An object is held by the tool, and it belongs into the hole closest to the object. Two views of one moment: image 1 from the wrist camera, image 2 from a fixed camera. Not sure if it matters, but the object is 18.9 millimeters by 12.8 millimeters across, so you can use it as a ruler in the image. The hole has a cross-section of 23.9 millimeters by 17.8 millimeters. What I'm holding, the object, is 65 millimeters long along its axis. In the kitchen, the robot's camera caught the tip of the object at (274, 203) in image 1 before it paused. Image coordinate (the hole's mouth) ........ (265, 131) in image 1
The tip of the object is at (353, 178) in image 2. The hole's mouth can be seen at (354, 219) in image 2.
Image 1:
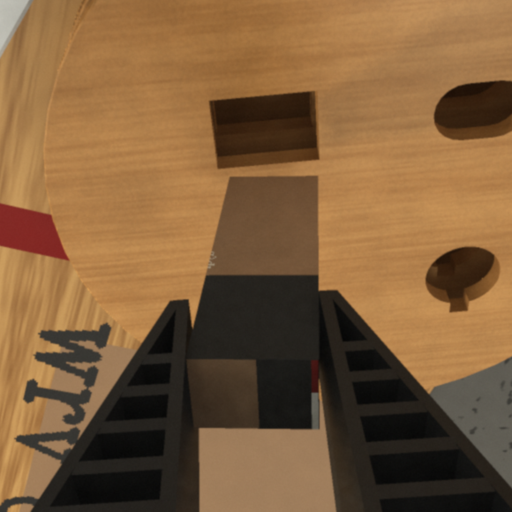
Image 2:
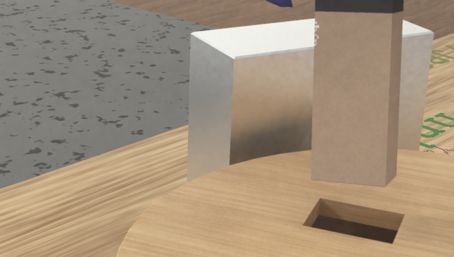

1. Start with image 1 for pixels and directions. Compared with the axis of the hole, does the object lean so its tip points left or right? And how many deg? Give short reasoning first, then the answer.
Tip at (274, 203)
50 mm back along its center line: (260, 334)
If it were straight, that would be at (294, 375)
The difference has a component of 28.8 px left
At about 6.08 px/mm, that's 28.8 / 6.08 = 4.7 mm
Its back end leans asin(4.7 / 50) = 5° that way, so its tip points right
Final answer: right, 5 deg
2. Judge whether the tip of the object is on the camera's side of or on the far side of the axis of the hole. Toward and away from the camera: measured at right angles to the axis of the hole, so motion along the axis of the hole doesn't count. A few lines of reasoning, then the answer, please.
Image 1: tip at (274, 203), hole at (265, 131)
Image 2: tip at (353, 178), hole at (354, 219)
Let g be the gap along the axis, d the offset away from image 1's camera, and s the offset to the right in image 1
s ≈ 0.1 mm
In image 1 it looks 15.6 mm out along the axis: 0.5 g + 0.86 d = 15.6
In image 2 it looks 10.4 mm out along the axis: 0.89 g - 0.45 d - 0.07 s = 10.4
Solving: g = 16.1 mm, d = 8.8 mm
Final answer: far side
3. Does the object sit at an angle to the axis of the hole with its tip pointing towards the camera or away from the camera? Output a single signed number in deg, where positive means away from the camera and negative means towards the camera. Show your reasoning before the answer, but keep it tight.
Tip at (274, 203)
50 mm back along its center line: (260, 334)
If it were straight, that would be at (294, 375)
The difference has a component of 39.7 px towards the camera
At about 4.23 px/mm, that's 39.7 / 4.23 = 9.4 mm
Its back end leans asin(9.4 / 50) = 11° that way, so its tip points away from the camera
Final answer: 11
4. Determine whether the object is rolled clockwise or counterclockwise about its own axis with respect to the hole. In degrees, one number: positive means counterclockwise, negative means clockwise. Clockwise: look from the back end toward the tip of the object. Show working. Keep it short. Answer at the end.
Across its tip, its midline runs from (231, 203) to (318, 202)
Matched to the hole, that would run from (231, 205) to (318, 201)
So it's rolled about 2° clockwise
Final answer: -2
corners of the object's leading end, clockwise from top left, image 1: (229, 176), (318, 175), (318, 229), (232, 229)
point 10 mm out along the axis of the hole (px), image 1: (268, 154)
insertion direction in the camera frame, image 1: [-0.05, -0.62, 0.78]
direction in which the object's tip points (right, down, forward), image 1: [0.07, -0.47, 0.88]
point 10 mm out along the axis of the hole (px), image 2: (358, 186)
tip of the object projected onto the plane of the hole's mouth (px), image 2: (348, 234)
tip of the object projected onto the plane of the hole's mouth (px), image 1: (269, 163)
